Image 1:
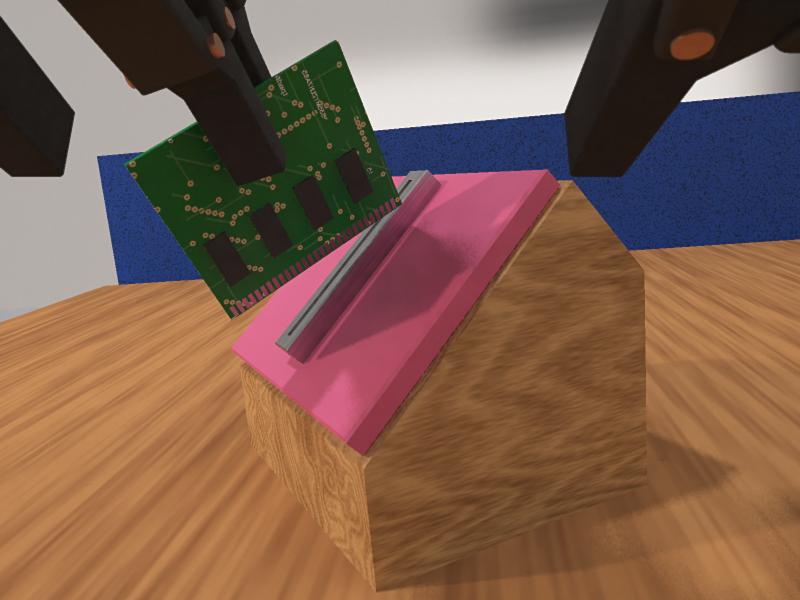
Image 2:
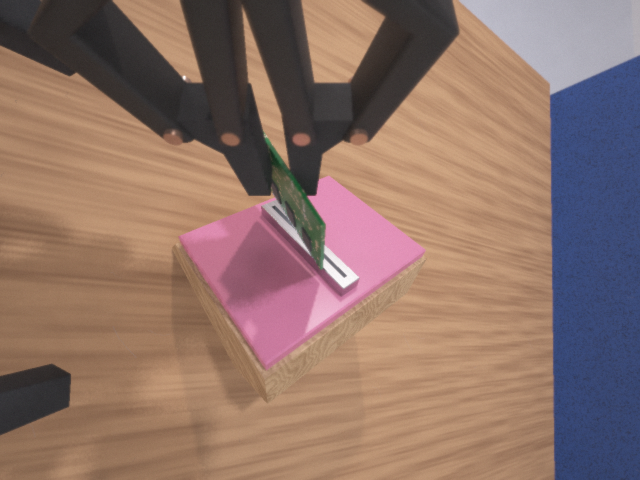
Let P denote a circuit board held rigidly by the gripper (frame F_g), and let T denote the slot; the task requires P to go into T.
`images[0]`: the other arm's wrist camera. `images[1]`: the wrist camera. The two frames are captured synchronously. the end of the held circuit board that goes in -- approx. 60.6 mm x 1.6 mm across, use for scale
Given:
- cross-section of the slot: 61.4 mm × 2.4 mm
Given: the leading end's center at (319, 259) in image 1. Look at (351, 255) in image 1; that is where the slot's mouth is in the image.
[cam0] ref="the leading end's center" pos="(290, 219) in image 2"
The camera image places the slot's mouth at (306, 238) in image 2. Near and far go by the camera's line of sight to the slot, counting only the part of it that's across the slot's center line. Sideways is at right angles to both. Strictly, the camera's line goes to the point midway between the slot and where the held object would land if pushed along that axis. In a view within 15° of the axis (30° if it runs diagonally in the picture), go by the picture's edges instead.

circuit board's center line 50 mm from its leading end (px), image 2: (277, 158)
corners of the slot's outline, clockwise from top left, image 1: (408, 180), (411, 180), (290, 335), (287, 333)
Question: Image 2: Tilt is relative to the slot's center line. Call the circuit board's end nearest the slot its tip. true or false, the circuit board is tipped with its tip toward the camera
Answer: false
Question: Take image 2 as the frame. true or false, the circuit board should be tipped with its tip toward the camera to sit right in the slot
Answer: true
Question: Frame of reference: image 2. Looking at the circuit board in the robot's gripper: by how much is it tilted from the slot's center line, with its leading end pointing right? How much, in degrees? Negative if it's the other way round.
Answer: 5
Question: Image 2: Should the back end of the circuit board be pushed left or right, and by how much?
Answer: Right, 5°
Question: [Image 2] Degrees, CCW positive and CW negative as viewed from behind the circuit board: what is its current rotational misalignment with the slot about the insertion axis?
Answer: -7°
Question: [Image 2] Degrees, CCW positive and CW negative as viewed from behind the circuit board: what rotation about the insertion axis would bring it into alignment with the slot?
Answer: 7°
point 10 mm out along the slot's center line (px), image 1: (328, 234)
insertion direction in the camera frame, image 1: [0.66, 0.61, 0.45]
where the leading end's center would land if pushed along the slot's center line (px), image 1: (340, 278)
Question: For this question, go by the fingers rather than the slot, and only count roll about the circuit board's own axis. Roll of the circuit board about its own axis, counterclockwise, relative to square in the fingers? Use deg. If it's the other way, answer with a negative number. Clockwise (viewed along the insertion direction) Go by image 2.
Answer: 31
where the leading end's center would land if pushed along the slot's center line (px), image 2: (290, 231)
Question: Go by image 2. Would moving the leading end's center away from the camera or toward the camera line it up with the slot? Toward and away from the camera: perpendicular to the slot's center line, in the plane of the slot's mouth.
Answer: toward
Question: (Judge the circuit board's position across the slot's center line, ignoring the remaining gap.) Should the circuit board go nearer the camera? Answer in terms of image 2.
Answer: Yes
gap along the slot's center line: 9 mm
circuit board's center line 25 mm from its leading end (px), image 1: (282, 190)
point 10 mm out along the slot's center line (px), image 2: (307, 224)
